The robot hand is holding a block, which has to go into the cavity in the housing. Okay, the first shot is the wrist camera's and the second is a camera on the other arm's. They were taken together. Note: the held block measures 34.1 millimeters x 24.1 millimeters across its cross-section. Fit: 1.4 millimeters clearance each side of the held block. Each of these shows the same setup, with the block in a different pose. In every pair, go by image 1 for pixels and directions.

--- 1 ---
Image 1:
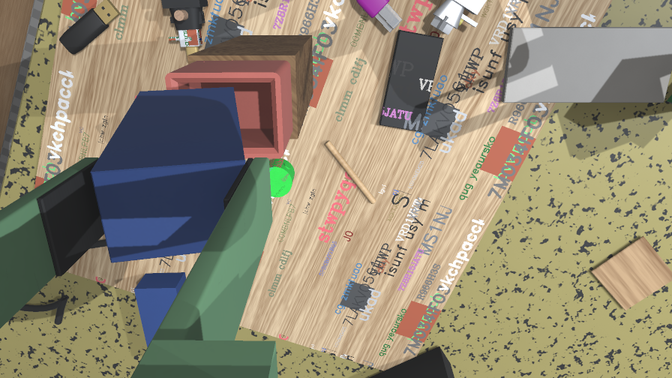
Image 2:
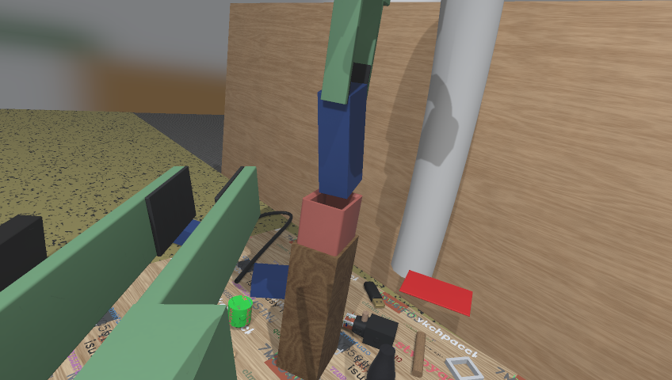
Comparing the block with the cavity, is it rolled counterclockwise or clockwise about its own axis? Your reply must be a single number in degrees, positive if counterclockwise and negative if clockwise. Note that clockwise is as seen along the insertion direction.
0
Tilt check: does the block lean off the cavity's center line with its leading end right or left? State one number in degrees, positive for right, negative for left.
-14
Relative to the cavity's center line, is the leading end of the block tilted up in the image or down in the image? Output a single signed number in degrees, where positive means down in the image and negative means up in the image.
-3

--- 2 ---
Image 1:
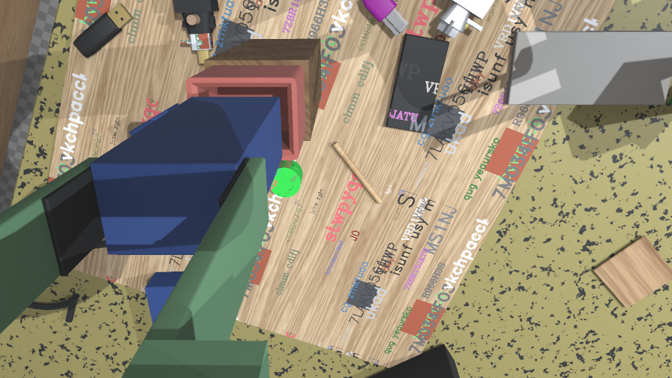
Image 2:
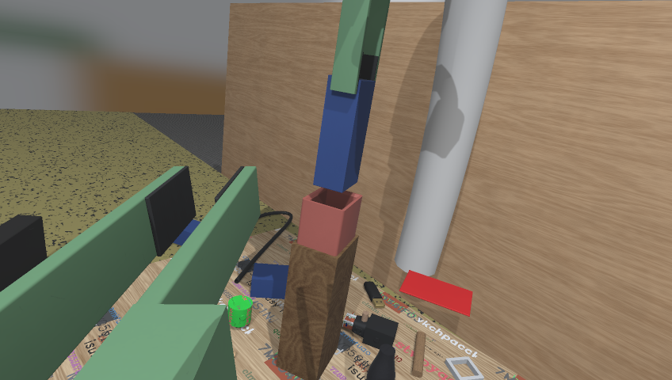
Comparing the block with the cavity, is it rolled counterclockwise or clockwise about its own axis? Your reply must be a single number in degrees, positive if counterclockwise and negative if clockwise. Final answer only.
0
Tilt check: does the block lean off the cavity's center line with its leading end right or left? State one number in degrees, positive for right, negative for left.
0
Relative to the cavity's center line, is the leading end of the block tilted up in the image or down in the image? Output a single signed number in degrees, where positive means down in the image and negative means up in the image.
0

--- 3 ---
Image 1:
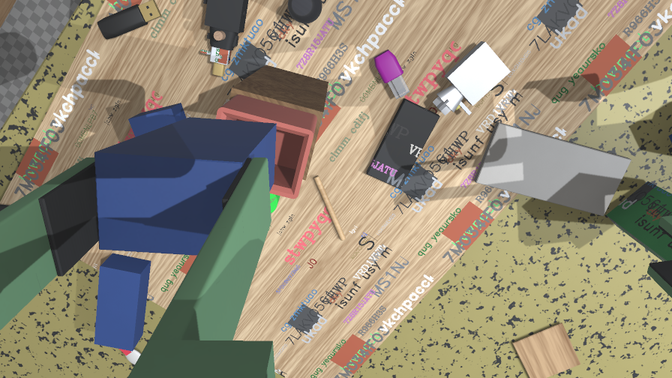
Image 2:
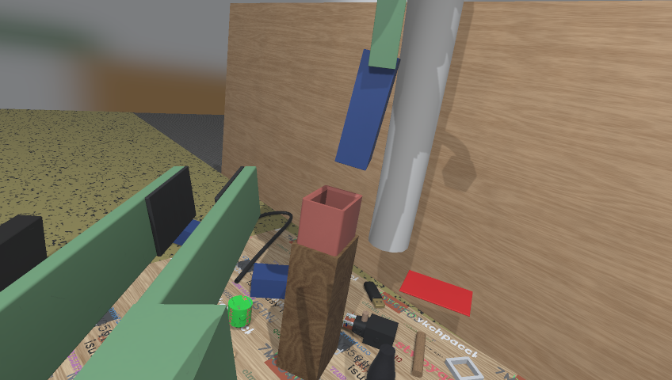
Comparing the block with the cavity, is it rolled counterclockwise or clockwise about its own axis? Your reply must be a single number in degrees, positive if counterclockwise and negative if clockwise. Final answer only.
+11
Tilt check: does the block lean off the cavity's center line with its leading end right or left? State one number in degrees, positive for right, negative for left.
-2
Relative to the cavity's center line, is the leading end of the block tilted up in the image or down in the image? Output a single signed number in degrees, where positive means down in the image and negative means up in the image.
+6

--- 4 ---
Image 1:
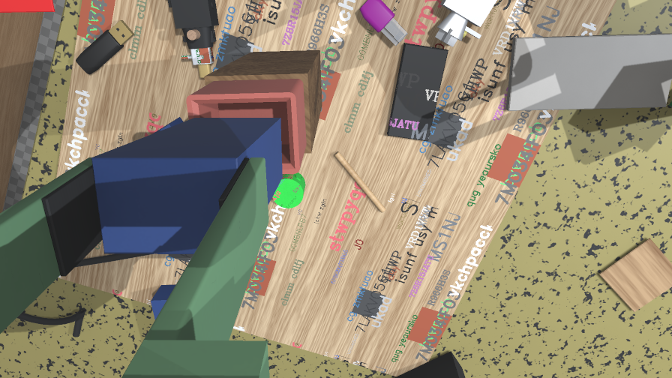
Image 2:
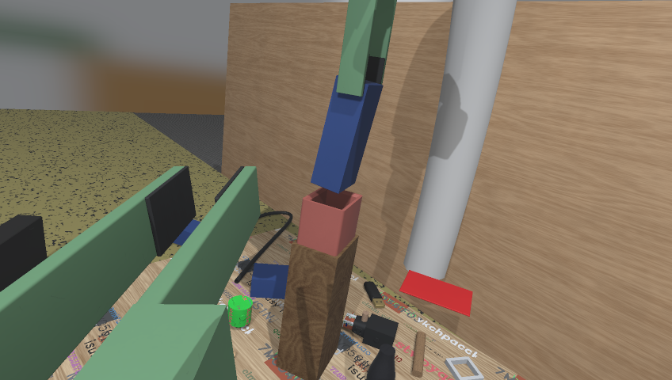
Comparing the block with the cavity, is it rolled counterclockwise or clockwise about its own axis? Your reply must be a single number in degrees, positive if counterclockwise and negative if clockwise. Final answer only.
-1
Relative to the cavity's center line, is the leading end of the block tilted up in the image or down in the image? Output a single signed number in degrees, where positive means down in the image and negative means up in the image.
+6

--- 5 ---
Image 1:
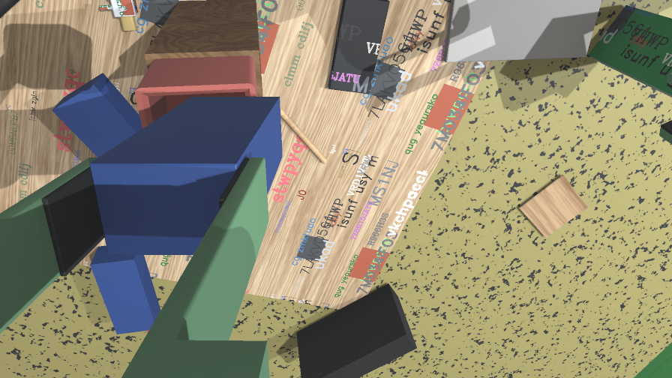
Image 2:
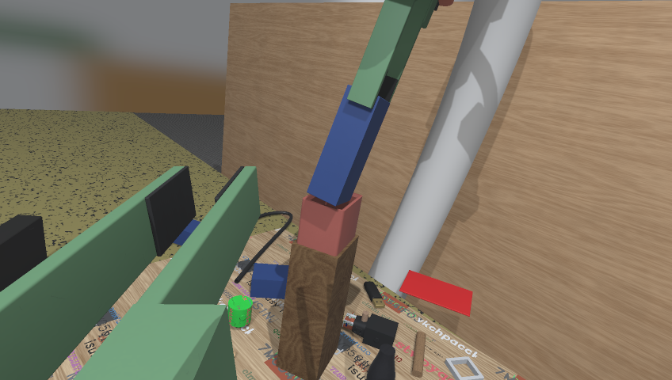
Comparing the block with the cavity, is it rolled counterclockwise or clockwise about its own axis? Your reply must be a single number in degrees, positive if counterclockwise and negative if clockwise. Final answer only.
0
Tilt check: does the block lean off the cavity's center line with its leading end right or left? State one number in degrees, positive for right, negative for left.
+11
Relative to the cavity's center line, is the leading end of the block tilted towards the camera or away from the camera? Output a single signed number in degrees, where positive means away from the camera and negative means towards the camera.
+7
